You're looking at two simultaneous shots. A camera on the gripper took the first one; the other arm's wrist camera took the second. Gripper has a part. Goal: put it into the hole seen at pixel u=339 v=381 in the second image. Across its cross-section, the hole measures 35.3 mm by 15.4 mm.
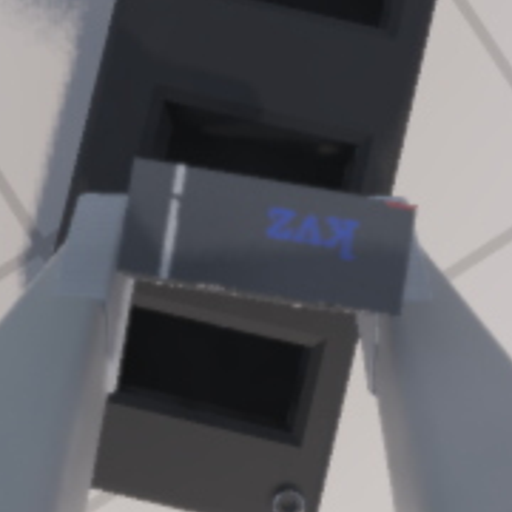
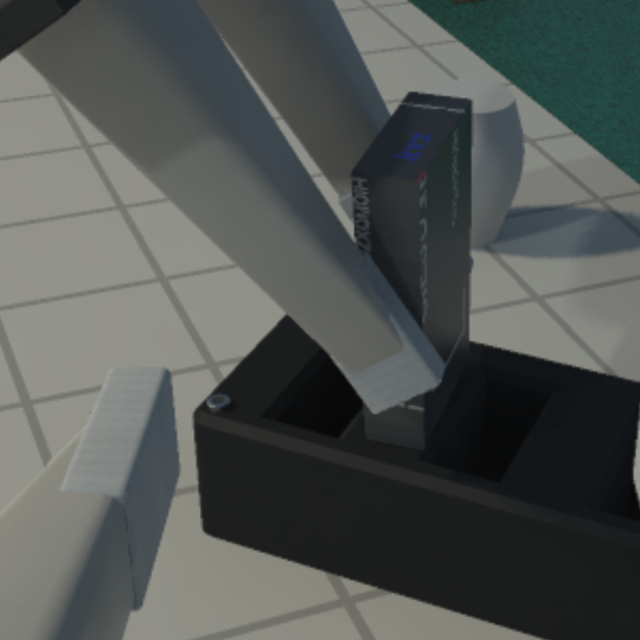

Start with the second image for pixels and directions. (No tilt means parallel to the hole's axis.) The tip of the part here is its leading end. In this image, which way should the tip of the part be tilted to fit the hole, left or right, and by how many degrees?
Left, 3 degrees
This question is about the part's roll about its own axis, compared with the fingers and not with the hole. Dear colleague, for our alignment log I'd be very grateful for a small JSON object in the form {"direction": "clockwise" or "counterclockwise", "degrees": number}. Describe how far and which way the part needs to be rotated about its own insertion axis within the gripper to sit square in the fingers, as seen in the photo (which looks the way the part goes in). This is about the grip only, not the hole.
{"direction": "counterclockwise", "degrees": 9}
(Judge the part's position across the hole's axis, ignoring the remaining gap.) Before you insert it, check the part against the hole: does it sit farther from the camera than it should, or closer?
Closer
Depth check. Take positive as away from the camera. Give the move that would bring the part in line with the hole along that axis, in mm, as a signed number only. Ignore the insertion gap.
+8.2
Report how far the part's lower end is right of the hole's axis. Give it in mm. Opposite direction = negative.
+17.6
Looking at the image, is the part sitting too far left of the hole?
No
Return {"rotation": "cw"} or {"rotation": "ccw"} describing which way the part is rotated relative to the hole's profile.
{"rotation": "ccw"}
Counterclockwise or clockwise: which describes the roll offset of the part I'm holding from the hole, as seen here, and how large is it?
Counterclockwise, 4°.
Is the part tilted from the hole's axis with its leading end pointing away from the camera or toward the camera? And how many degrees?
Away, 4°
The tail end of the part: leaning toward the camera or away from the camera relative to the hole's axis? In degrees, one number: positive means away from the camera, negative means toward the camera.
-4
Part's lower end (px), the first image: [232, 257]
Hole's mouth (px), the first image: [202, 366]
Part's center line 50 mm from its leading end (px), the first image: [258, 243]
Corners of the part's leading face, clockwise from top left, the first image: [144, 204], [332, 235], [320, 310], [131, 279]
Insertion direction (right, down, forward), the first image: [0.01, 0.05, 1.00]
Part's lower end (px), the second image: [419, 397]
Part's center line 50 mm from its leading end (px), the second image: [415, 193]
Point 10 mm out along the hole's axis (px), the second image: [339, 343]
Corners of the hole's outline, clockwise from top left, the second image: [341, 335], [401, 350], [337, 432], [272, 414]
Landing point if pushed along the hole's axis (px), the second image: [418, 403]
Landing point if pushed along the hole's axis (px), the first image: [232, 258]
